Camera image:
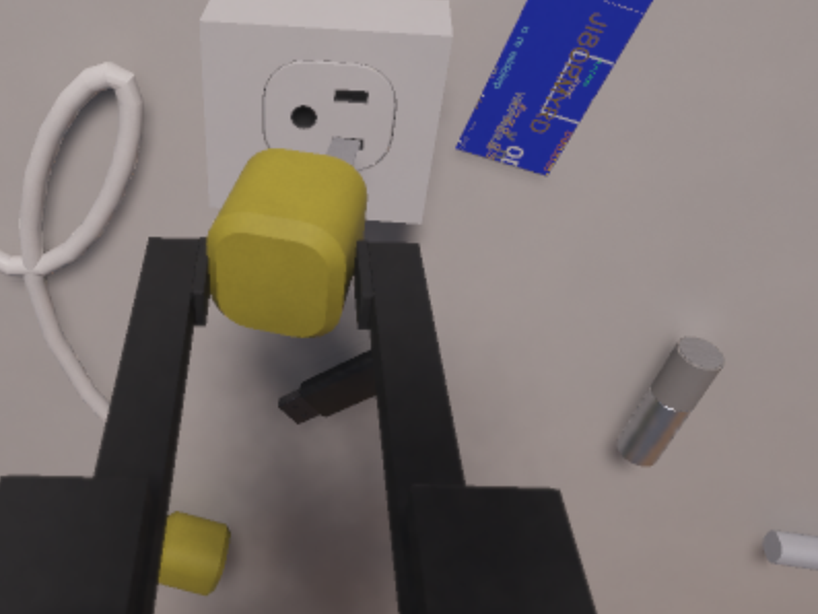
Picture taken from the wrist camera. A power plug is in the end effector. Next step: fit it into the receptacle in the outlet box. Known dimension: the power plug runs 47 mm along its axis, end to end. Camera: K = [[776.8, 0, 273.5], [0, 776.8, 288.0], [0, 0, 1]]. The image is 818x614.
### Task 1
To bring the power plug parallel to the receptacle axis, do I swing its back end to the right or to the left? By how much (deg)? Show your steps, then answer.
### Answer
Tip at (323, 161)
30 mm back along its center line: (292, 236)
If it were straight, that would be at (312, 239)
The difference has a component of 20.1 px to the left
At about 4.88 px/mm, that's 20.1 / 4.88 = 4.1 mm
Its back end leans asin(4.1 / 30) = 8° that way, so its tip points to the right
Final answer: right, 8 degrees
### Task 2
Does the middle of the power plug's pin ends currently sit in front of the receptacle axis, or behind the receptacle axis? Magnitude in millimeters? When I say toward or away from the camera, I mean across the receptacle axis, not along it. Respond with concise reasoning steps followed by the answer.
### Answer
Tip at (323, 161), receptacle at (328, 119)
Gap along the axis ≈ 12.0 mm
Pushed straight in, it lands at (327, 135)
Its miss has a component of 16.7 px away from the viewer
Scale that way ≈ 3.66 px/mm
Offset = 16.7 / 3.66 = 4.6 mm
Final answer: behind, 4.6 mm
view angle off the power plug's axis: 33 degrees
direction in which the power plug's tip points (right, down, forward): [0.26, -0.63, 0.73]
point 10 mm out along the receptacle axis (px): (324, 140)
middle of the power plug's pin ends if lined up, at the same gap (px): (324, 144)
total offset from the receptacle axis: 4.6 mm
